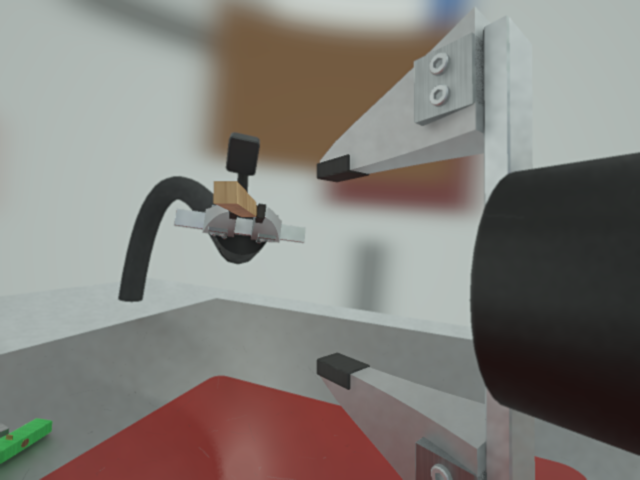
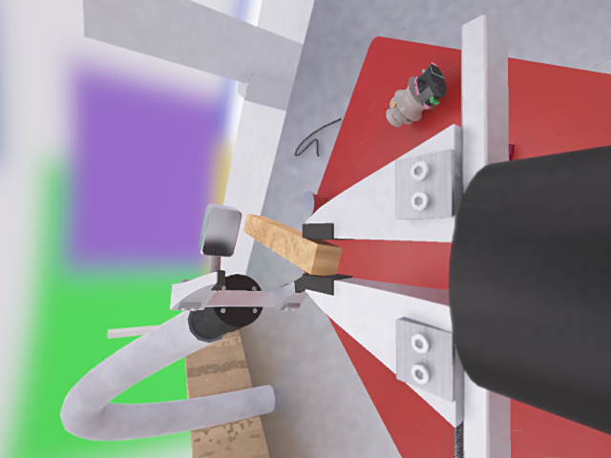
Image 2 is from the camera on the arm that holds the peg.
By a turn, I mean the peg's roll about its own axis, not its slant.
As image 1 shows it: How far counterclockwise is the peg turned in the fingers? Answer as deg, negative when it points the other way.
9
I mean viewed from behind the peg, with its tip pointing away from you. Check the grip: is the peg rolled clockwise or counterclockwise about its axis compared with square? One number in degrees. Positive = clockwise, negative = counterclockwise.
9
